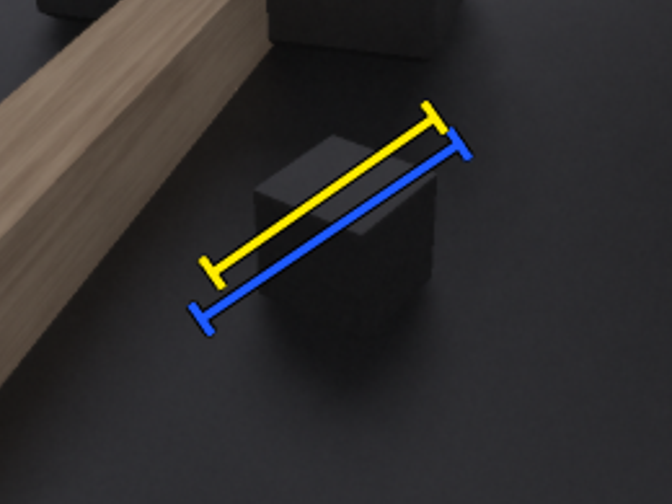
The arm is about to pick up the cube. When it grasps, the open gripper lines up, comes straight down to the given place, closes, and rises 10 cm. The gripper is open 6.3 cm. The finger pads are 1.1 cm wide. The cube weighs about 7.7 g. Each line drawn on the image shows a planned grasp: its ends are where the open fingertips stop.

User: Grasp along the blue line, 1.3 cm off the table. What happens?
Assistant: It's held firmly, and lifts cleanly.
